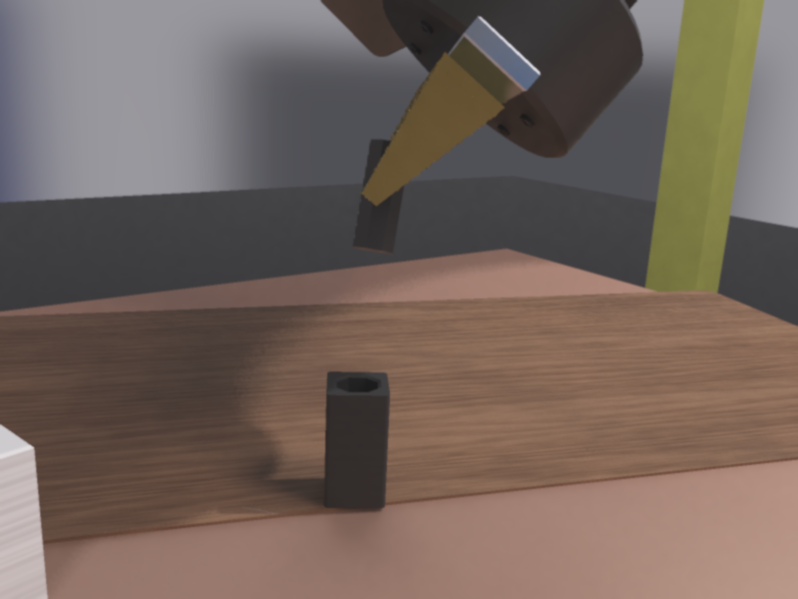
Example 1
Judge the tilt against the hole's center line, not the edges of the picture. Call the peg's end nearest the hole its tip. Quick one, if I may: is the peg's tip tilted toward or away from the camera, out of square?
Toward
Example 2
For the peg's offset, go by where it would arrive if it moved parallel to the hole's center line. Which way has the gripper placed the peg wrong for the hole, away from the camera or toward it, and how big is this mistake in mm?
Away from the camera, 15.1 mm.
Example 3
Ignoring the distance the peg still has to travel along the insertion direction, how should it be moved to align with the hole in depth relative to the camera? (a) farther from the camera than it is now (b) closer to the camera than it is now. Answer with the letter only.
b
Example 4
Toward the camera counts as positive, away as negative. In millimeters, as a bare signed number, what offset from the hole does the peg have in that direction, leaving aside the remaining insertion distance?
-15.1
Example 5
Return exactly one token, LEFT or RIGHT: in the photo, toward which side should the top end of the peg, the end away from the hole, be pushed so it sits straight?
LEFT
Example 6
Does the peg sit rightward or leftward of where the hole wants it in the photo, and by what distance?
Rightward, 3.2 mm
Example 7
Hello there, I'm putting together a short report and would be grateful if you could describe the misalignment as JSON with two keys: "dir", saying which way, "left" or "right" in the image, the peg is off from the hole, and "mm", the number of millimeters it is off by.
{"dir": "right", "mm": 3.2}
